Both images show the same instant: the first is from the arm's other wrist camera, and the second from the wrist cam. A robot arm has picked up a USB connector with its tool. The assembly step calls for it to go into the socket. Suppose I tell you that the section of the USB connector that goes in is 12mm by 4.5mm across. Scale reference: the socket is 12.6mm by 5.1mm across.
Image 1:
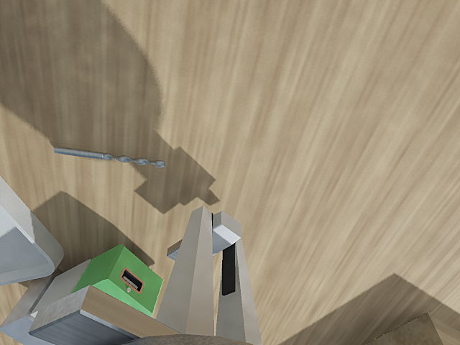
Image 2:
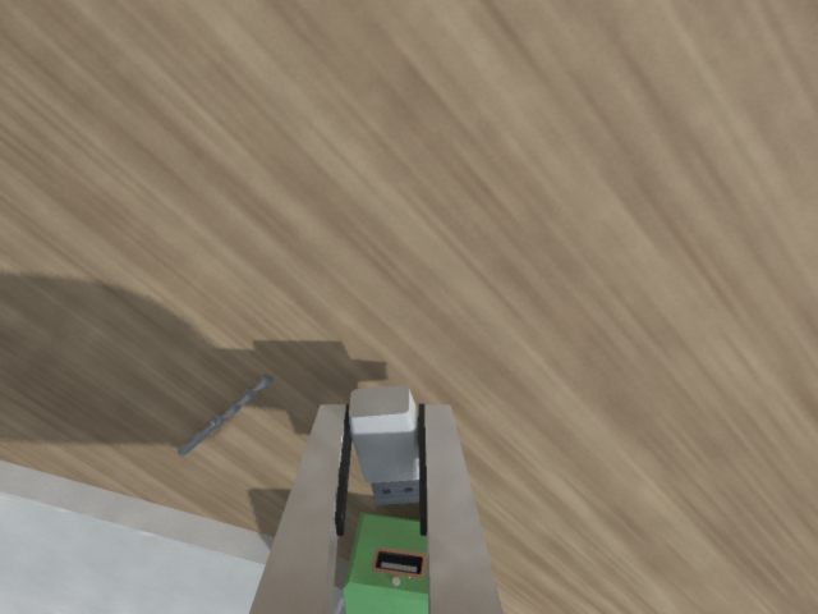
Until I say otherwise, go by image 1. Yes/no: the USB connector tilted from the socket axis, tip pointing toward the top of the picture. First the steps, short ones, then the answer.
Tip at [176, 257]
30 mm back along its center line: [223, 229]
If it were straight, that would be at [228, 234]
The difference has a component of 6.5 px toward the top of the picture
At about 2.35 px/mm, that's 6.5 / 2.35 = 2.8 mm
Its back end leans asin(2.8 / 30) = 5° that way, so its tip points toward the bottom of the picture
Answer: no
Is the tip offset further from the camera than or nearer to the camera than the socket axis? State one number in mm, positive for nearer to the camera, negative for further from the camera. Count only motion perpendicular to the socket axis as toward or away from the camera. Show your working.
Image 1: tip at [176, 257], socket at [132, 280]
Image 2: tip at [400, 496], socket at [399, 562]
Let g be the gap along the axis, d the offset away from image 1's camera, and s the offset downward in image 1
s ≈ -1.2 mm
In image 1 it looks 21.4 mm out along the axis: 0.7 g + 0.71 d = 21.4
In image 2 it looks 0.7 mm across the axis (right is positive): 0.73 d + 0.68 s = 0.7
Solving: g = 28.5 mm, d = 2.1 mm
Answer: -2.1
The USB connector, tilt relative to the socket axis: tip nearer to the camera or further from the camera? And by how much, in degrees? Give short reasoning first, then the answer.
Tip at [176, 257]
30 mm back along its center line: [223, 229]
If it were straight, that would be at [228, 234]
The difference has a component of 2.6 px nearer to the camera
At about 1.07 px/mm, that's 2.6 / 1.07 = 2.4 mm
Its back end leans asin(2.4 / 30) = 5° that way, so its tip points further from the camera
Answer: 5° further
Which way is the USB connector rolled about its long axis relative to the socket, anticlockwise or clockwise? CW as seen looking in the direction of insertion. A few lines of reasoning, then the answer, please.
Across its tip, its midline runs from [166, 252] to [186, 263]
Matched to the socket, that would run from [167, 250] to [185, 264]
So it's rolled about 9° anticlockwise
Answer: anticlockwise
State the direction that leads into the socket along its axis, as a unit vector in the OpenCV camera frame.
[-0.81, 0.45, 0.37]
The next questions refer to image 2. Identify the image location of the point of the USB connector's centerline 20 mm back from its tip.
[389, 445]
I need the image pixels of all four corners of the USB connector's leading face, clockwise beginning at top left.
[377, 489], [424, 486], [425, 502], [376, 505]
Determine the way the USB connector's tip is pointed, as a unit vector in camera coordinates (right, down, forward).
[0.12, 0.77, 0.63]
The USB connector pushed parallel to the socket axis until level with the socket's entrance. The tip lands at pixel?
[401, 554]
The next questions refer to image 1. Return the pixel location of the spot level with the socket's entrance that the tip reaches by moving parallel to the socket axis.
[134, 277]
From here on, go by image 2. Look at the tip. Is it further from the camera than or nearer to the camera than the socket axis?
further
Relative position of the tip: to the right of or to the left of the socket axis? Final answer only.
right
